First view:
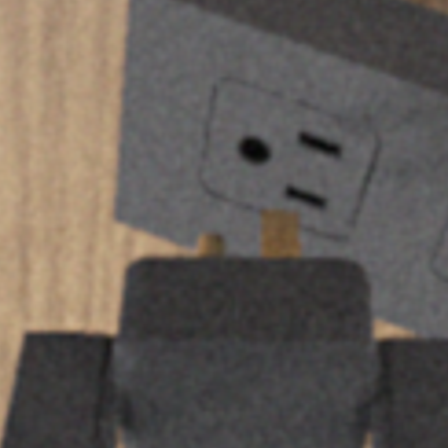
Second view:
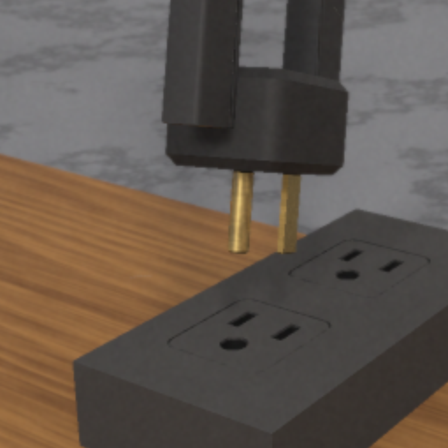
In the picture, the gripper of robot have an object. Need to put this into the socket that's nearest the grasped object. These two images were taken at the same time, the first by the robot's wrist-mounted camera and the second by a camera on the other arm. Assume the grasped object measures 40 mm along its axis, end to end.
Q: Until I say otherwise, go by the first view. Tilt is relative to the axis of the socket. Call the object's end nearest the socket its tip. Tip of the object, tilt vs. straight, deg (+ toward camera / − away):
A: -10.2°
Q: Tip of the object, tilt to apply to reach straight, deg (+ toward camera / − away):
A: 10.2°
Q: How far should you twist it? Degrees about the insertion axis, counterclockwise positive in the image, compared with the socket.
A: -9.0
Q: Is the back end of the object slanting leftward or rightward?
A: It slants rightward.
